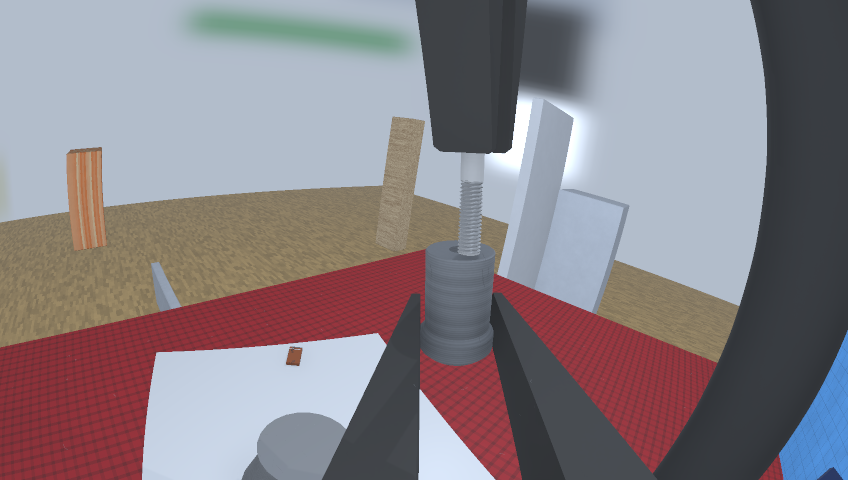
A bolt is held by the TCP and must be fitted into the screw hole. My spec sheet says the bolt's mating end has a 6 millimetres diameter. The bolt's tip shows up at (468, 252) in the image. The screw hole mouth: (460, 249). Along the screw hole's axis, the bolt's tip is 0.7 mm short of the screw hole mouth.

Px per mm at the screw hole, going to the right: 3.7
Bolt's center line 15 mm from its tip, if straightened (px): (471, 194)
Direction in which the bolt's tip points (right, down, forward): [-0.02, 0.97, 0.23]
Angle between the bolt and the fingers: 3 deg
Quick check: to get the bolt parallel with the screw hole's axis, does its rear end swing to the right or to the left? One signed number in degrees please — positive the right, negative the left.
0
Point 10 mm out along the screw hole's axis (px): (461, 213)
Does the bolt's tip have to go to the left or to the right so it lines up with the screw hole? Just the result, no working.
Left
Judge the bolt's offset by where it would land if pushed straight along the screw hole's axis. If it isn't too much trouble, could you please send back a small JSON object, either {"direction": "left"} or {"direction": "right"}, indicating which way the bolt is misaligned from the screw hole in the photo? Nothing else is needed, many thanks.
{"direction": "right"}
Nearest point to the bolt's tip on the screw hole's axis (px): (460, 247)
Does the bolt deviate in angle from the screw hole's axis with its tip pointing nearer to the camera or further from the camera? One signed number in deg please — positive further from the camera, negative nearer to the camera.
-2
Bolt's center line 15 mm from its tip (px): (471, 194)
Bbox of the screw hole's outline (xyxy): [448, 246, 472, 253]
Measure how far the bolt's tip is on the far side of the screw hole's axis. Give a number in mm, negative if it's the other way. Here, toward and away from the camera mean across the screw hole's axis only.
-4.9
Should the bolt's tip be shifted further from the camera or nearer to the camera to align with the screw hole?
Further
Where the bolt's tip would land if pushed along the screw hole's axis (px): (468, 255)
